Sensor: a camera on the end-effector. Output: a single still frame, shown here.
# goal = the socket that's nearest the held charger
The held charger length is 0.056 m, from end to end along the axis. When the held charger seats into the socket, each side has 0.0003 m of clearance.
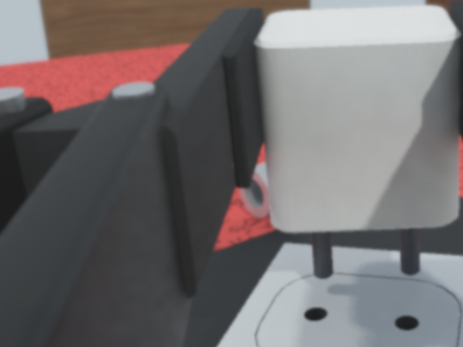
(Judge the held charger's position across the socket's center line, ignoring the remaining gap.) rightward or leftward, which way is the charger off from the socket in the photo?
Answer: rightward
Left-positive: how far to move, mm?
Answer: 1.8 mm
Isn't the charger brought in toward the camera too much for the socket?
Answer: No
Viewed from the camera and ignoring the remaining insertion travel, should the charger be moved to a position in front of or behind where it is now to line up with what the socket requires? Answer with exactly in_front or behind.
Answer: in_front
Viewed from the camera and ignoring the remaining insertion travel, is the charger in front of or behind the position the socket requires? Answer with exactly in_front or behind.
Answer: behind
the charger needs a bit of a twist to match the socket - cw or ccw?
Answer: cw
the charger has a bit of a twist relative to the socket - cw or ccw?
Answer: ccw
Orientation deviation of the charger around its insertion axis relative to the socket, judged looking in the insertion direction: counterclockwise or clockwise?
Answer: counterclockwise
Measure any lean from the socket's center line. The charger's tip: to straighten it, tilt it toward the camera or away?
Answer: Toward, by 4°.
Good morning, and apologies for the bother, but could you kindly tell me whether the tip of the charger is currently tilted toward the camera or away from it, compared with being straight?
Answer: Away
